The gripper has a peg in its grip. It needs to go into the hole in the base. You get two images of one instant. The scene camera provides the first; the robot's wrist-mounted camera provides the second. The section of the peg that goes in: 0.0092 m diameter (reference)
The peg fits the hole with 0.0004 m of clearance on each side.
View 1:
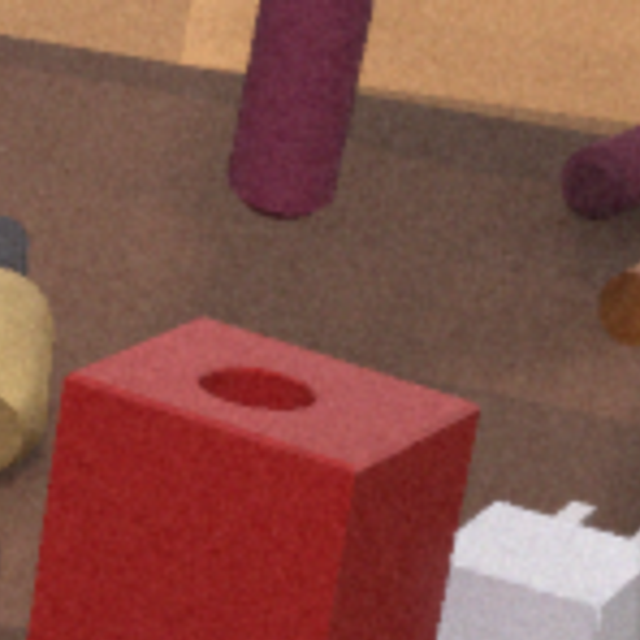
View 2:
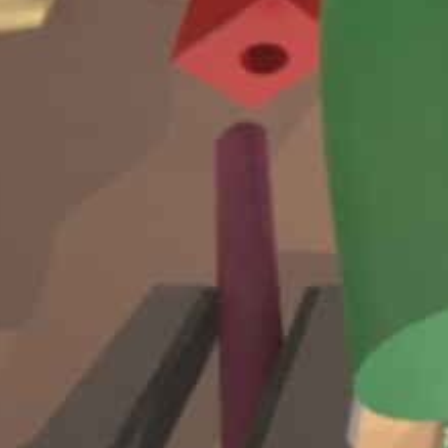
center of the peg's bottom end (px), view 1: (277, 202)
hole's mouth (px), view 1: (257, 388)
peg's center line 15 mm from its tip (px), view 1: (309, 39)
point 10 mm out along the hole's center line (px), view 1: (276, 274)
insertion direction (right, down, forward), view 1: [-0.14, 0.88, 0.46]
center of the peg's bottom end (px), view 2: (240, 131)
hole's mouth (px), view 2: (263, 60)
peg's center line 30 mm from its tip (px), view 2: (249, 313)
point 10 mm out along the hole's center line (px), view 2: (255, 103)
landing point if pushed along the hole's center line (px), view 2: (254, 61)
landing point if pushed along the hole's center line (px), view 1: (248, 379)

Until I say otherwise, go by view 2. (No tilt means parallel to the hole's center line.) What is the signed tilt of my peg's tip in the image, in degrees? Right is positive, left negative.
-13°

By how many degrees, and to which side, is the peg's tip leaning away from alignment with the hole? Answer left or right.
13 degrees, left

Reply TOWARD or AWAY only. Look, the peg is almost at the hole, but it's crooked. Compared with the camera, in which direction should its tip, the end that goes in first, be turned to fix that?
AWAY

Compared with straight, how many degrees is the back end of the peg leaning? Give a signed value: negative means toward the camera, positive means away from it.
+2°
